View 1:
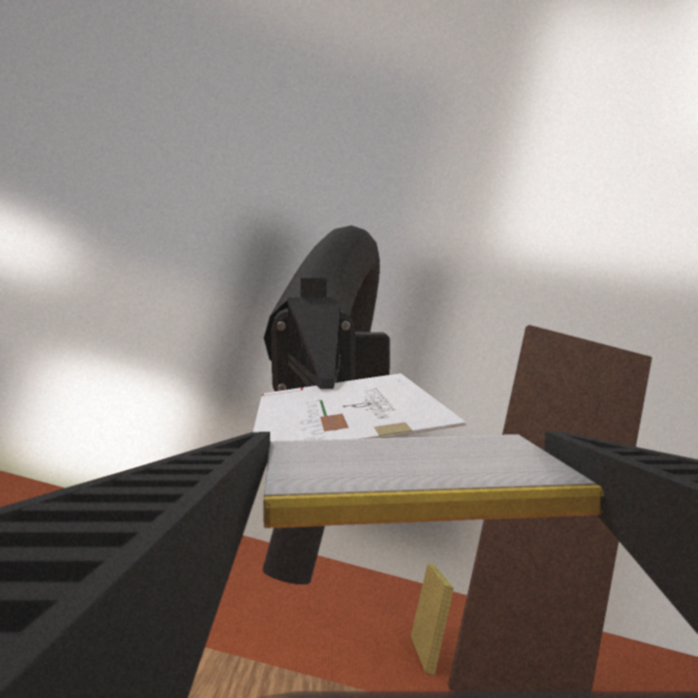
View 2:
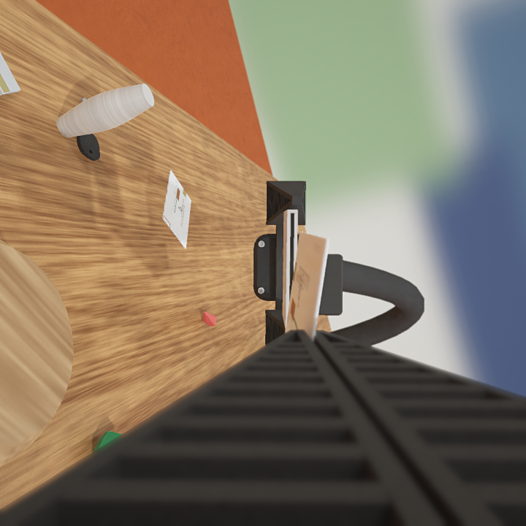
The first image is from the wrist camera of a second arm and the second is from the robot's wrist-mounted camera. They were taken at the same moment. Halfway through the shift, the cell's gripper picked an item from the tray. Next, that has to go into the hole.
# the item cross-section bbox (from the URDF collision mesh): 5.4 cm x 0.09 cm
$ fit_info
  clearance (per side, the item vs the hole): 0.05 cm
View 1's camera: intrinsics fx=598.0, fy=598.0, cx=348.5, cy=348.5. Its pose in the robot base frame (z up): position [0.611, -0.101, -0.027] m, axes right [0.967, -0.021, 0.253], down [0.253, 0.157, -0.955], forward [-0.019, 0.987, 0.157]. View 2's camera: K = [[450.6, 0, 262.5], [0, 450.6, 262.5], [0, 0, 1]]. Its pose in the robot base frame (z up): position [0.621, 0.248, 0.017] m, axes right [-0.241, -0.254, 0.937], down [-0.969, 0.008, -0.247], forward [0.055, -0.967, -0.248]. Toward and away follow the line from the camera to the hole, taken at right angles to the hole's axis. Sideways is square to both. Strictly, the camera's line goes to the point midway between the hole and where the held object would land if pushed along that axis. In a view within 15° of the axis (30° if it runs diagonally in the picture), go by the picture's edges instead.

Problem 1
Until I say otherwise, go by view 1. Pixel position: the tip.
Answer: (358, 440)
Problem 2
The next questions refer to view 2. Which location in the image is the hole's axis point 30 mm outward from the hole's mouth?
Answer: (296, 279)
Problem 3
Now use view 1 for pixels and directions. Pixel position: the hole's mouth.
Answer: (397, 448)
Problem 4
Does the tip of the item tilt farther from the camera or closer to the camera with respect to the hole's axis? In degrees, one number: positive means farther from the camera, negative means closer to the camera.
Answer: 0
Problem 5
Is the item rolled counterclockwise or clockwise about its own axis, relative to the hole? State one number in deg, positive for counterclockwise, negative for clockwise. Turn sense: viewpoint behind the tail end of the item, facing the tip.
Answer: -7
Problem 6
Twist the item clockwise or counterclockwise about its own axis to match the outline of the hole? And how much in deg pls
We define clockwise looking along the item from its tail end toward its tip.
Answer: 7 degrees counterclockwise
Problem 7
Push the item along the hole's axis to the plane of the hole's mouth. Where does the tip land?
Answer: (363, 450)
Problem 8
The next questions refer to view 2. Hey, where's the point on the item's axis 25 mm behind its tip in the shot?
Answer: (296, 300)
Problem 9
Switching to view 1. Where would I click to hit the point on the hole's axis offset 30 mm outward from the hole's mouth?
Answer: (377, 419)
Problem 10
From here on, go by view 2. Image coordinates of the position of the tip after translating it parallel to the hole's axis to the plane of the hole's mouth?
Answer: (290, 287)
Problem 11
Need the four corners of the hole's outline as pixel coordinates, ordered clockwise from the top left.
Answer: (290, 213), (294, 213), (292, 327), (288, 327)
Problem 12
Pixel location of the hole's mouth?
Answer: (291, 271)
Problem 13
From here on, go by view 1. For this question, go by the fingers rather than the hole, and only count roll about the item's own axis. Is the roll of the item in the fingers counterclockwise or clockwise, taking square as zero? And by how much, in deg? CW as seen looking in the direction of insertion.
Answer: 7 degrees clockwise
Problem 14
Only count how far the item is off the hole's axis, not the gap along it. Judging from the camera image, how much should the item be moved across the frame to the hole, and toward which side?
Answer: 7 mm toward the right
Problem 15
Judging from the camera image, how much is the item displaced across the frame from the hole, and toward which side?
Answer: 7 mm toward the left
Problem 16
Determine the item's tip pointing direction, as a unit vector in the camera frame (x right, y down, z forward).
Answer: [0.10, 0.10, -0.99]
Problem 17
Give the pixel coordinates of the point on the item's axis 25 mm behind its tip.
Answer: (348, 418)
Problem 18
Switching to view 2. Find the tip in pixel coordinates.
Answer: (292, 290)
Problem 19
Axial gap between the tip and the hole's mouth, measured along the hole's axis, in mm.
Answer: 9 mm
